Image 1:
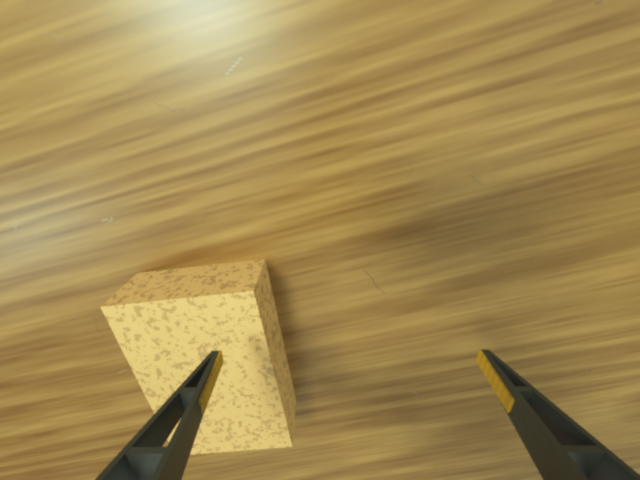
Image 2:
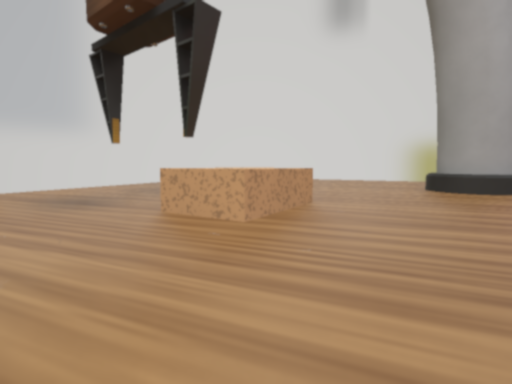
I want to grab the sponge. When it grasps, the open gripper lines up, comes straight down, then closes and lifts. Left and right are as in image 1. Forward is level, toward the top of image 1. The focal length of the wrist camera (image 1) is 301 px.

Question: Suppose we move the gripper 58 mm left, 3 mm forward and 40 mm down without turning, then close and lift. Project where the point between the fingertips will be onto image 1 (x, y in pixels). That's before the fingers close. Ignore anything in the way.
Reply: (216, 284)

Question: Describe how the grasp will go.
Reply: It's held firmly, and lifts cleanly.
